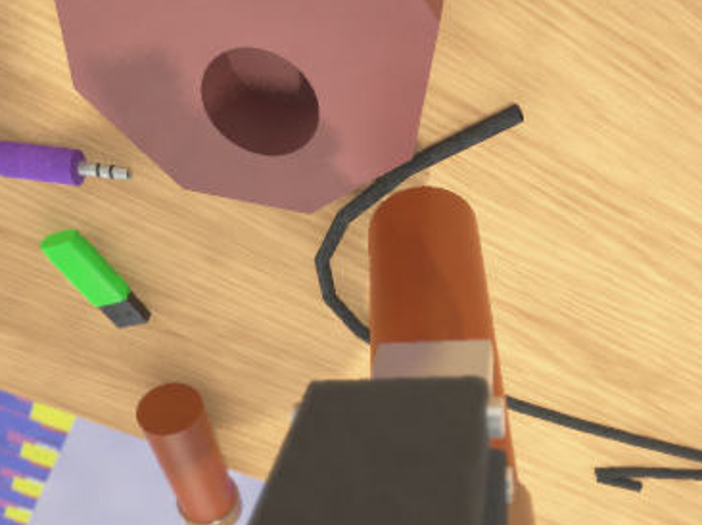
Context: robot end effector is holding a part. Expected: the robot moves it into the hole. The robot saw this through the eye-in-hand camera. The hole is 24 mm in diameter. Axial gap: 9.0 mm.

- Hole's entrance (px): [260, 105]
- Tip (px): [423, 231]
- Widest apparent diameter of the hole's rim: 127 px
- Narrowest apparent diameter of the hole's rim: 99 px
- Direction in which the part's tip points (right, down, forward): [-0.04, -0.78, 0.63]

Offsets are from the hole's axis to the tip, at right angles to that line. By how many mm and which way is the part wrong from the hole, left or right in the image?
38.7 mm right

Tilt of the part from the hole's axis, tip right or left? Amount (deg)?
Left, 7.6°

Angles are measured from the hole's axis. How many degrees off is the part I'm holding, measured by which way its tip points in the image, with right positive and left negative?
-7.6°

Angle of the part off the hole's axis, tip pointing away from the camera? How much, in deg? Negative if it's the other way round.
3.9

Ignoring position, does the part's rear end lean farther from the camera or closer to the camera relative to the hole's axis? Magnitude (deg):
Closer, 3.9°

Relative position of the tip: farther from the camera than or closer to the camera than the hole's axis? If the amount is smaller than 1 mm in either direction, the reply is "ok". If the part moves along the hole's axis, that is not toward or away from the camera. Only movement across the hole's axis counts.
Farther

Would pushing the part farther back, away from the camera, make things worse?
Yes
